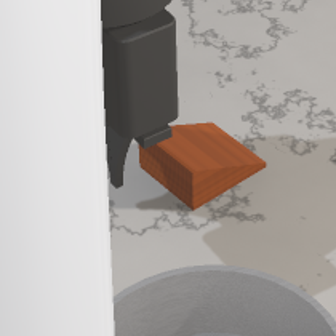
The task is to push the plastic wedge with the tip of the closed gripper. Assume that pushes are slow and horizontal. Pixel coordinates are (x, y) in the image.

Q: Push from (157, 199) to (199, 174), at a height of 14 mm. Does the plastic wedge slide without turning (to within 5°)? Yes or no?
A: No
